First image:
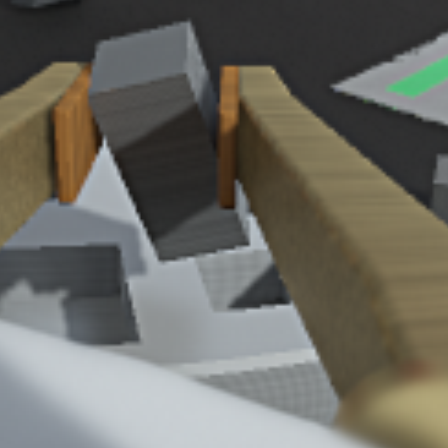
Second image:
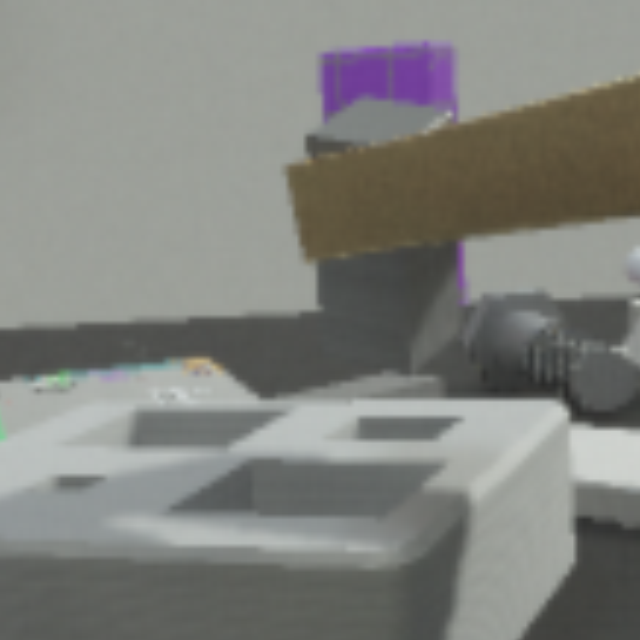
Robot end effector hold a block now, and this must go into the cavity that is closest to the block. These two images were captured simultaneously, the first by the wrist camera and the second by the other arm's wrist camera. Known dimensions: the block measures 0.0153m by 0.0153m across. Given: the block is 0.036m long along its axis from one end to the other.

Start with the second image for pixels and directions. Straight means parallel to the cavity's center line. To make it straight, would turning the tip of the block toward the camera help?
Yes

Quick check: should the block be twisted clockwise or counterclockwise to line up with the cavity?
counterclockwise

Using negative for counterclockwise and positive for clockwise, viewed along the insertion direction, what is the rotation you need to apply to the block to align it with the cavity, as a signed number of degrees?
-13°

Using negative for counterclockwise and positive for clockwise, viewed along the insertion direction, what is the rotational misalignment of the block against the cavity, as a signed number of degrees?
+13°

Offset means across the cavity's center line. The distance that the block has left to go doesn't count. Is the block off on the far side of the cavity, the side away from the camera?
No
